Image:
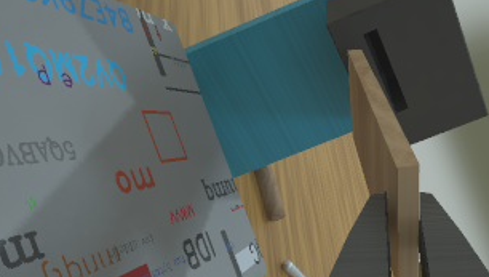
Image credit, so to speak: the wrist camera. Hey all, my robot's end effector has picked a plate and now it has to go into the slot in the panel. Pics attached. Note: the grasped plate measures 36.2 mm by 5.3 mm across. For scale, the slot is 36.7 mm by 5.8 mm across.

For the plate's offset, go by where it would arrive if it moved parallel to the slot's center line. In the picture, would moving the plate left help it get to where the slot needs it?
No
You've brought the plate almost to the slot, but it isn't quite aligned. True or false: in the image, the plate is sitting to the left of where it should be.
True
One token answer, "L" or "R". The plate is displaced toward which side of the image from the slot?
L
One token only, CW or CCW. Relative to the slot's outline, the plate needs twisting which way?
CCW
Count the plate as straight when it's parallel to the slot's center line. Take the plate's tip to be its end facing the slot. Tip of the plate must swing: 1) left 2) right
2
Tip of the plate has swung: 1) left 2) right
1
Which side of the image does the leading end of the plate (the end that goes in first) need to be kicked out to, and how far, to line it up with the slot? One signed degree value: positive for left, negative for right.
-5°
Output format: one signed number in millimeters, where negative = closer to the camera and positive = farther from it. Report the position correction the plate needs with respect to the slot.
-5
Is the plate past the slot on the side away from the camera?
Yes
